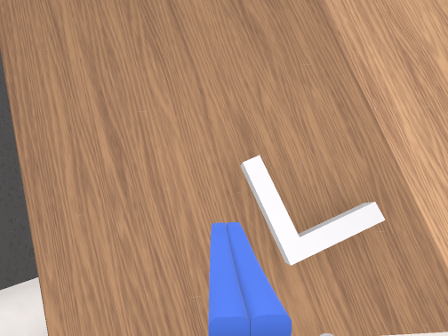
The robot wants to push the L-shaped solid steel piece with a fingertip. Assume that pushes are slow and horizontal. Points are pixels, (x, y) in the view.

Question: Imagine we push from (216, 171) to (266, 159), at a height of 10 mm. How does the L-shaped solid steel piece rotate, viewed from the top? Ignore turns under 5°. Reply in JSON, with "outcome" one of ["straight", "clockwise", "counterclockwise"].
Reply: {"outcome": "clockwise"}
